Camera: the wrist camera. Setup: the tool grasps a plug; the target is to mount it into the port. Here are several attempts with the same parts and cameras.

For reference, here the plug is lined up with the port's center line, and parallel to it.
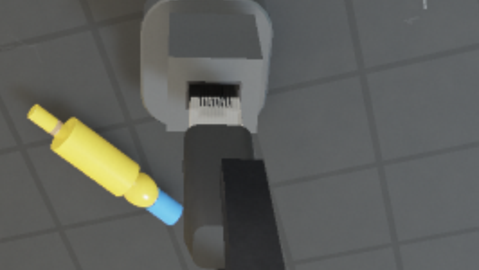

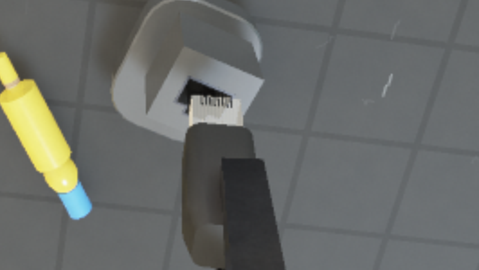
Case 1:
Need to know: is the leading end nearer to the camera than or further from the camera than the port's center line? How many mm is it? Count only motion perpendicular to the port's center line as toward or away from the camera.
2.9 mm nearer

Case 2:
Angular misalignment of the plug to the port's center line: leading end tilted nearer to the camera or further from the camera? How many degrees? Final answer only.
5° nearer
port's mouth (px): (204, 98)
